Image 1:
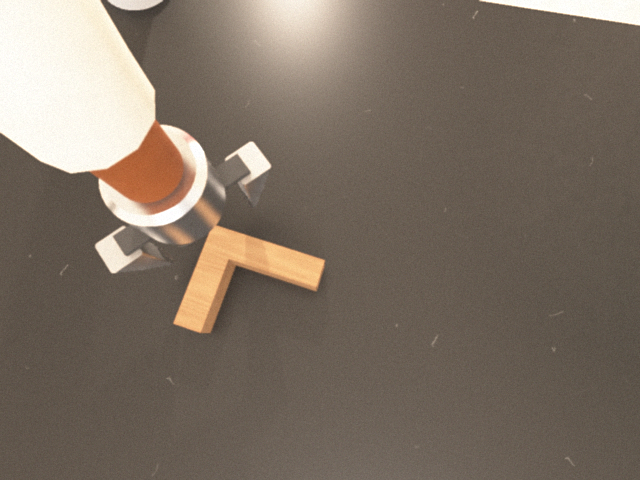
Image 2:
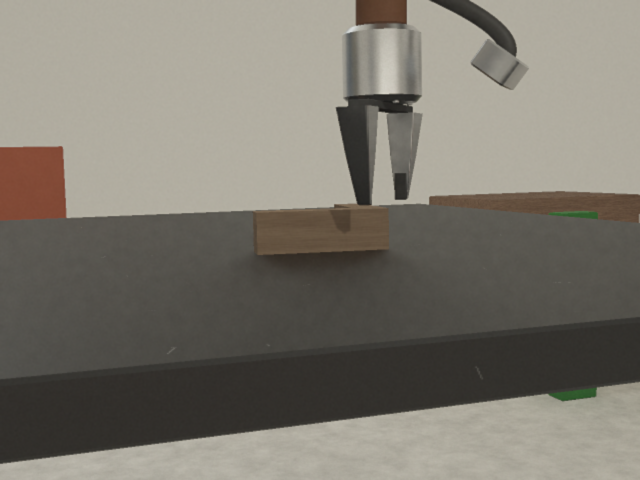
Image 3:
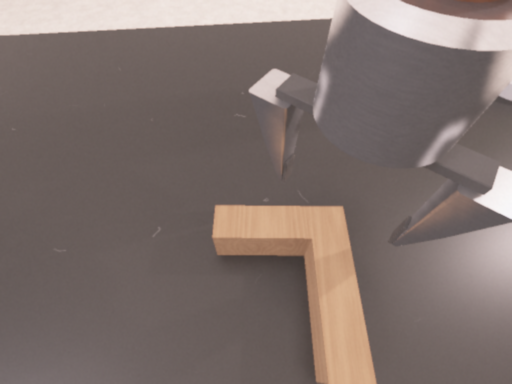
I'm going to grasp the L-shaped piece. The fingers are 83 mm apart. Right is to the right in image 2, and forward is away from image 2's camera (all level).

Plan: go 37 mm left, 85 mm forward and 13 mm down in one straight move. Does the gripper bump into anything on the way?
Yes
